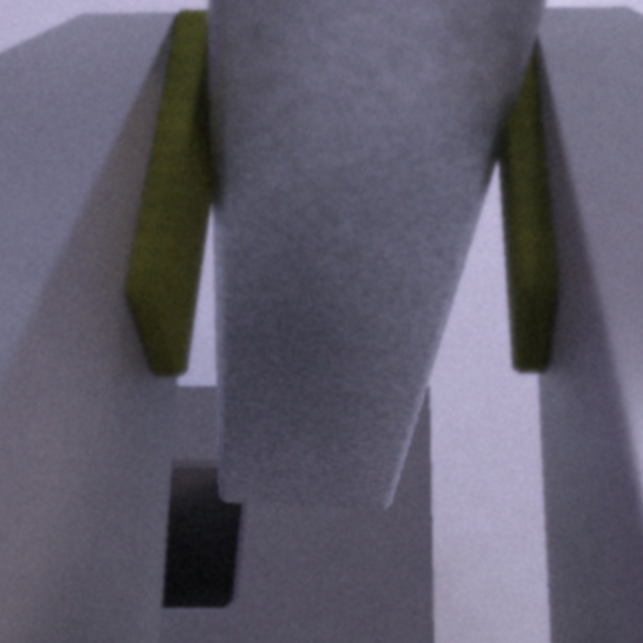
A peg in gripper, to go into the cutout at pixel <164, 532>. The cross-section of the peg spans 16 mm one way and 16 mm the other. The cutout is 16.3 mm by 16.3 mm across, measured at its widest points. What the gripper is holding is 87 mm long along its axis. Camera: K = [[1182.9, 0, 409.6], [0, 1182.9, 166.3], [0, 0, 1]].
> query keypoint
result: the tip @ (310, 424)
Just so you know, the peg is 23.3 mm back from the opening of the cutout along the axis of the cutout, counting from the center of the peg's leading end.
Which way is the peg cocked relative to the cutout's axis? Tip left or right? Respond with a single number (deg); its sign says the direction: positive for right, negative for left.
-4.6
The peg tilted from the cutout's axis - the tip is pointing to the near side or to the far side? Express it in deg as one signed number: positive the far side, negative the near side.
+7.5
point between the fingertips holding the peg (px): (357, 49)
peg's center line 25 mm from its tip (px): (327, 294)
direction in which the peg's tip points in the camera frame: [-0.12, 0.58, 0.80]
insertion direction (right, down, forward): [-0.01, 0.66, 0.75]
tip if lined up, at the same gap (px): (128, 426)
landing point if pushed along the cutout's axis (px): (322, 530)
